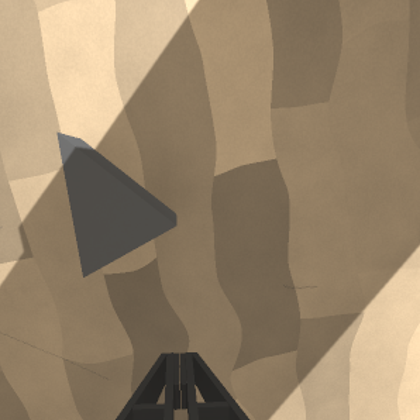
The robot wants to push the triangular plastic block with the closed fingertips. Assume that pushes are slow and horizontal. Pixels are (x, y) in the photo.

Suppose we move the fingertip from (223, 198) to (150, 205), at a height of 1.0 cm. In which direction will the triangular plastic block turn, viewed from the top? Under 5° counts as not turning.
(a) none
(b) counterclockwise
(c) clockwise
c
